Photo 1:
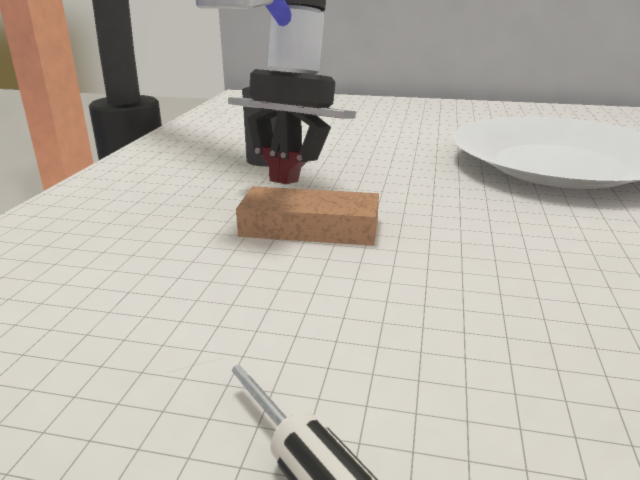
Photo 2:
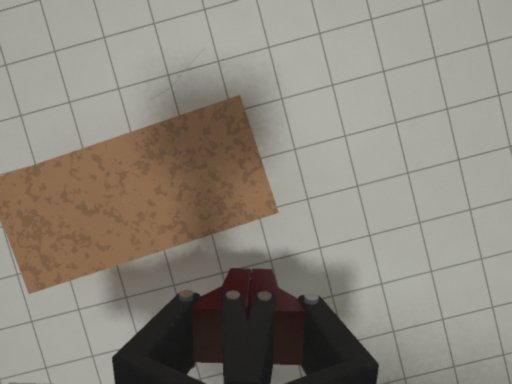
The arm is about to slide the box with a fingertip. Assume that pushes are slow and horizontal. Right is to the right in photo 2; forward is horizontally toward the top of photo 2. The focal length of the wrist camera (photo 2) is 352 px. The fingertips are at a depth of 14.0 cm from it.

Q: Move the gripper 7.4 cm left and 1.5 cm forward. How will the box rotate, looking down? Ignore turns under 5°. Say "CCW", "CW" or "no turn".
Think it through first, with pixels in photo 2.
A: The push goes from (250, 291) to (65, 253).
In photo 2, it goes mostly left.
The center of mass is at (142, 194). Projected to the push's height, it's at (136, 195).
The push's line passes below the center of mass.
Pushing left, below the center of mass, turns it clockwise.
Answer: CW

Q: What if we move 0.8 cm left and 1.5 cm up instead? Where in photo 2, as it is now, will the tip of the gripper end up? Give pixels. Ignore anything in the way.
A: (227, 305)
